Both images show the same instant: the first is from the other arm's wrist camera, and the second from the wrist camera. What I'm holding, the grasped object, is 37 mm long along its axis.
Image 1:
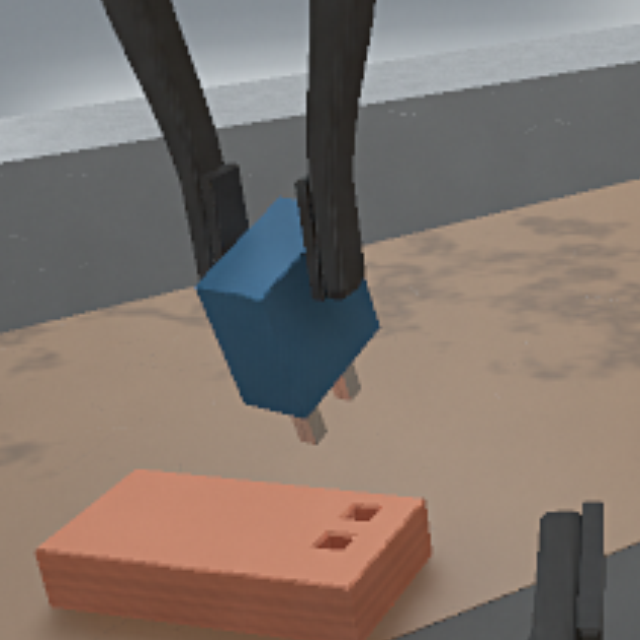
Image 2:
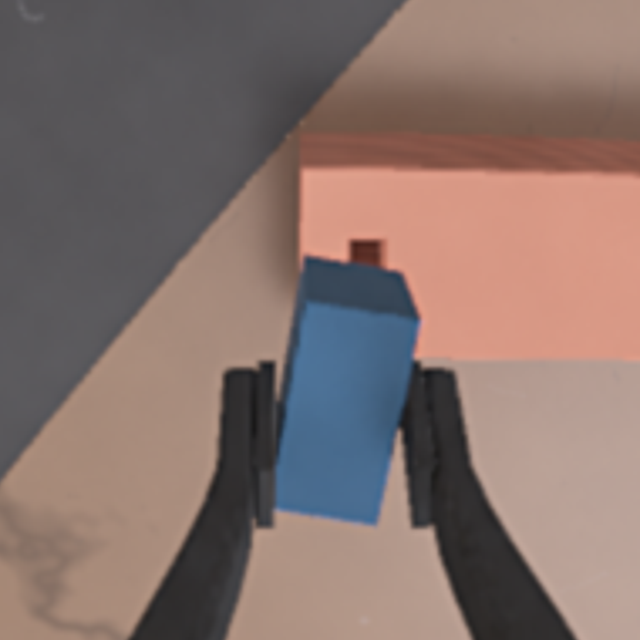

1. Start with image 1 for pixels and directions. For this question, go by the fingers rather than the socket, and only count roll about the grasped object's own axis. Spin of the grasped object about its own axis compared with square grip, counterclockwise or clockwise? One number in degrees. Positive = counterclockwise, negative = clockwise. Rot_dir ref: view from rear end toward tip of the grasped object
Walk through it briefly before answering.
Across its tip, its midline runs from (308, 443) to (353, 386)
Square in the fingers, that would run from (315, 444) to (347, 385)
So it's rolled about 10° clockwise
Final answer: -10
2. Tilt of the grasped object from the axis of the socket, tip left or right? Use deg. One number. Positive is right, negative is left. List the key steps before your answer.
Tip at (331, 414)
30 mm back along its center line: (282, 280)
If it were straight, that would be at (306, 252)
The difference has a component of 26.9 px left
At about 6.04 px/mm, that's 26.9 / 6.04 = 4.5 mm
Its rear end leans asin(4.5 / 30) = 9° that way, so its tip points right
Final answer: +9
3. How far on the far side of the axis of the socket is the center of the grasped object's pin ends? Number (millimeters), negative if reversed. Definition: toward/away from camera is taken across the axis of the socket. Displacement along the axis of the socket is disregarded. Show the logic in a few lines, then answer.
Image 1: tip at (331, 414), socket at (348, 525)
Image 2: tip at (333, 331), socket at (364, 287)
Let g be the gap along the axis, d the offset away from image 1's camera, and s the offset to the right in image 1
s ≈ 0.2 mm
In image 1 it looks 20.3 mm out along the axis: 0.89 g + 0.46 d = 20.3
In image 2 it looks 5.7 mm out along the axis: 0.53 g + 0.79 d + 0.33 s = 5.7
Solving: g = 29.3 mm, d = -12.5 mm
Final answer: -12.5
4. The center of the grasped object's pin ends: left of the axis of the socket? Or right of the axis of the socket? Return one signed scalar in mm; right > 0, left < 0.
+0.2
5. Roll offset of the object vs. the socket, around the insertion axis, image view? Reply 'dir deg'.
cw 10
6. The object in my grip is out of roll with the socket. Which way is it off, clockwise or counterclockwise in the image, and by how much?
Clockwise, by 10°.
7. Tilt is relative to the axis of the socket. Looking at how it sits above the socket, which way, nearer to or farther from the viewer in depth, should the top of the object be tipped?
Away from the viewer
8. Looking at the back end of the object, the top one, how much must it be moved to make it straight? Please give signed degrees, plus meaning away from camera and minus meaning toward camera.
+16°
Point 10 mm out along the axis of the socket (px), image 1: (340, 481)
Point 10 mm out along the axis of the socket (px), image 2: (367, 319)
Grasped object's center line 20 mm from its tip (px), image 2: (337, 373)
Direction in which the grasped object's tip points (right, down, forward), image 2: [0.01, -0.35, 0.94]
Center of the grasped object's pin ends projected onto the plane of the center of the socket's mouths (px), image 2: (327, 230)
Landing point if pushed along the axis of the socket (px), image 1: (353, 555)
